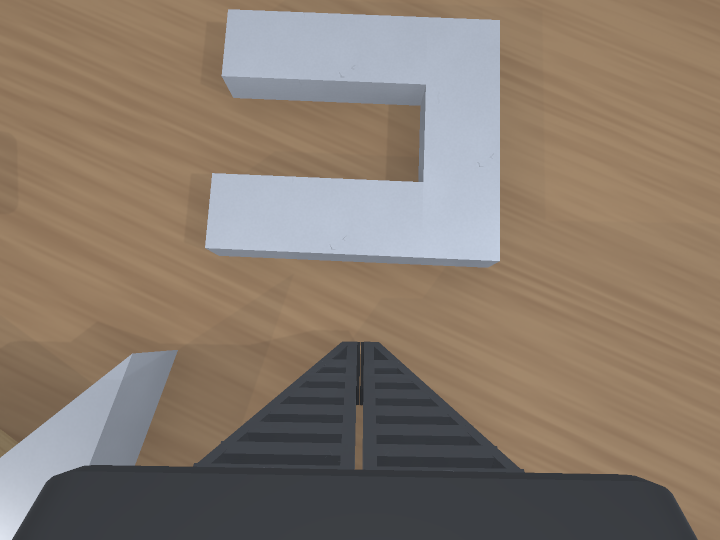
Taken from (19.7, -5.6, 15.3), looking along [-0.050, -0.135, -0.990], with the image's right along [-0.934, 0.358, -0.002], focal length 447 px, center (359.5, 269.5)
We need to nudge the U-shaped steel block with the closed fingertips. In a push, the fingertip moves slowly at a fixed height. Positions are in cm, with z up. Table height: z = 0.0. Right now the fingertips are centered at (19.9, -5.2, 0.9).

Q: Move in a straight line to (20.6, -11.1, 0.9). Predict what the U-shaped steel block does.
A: It slides, and turns clockwise by about 20° (seen from above).
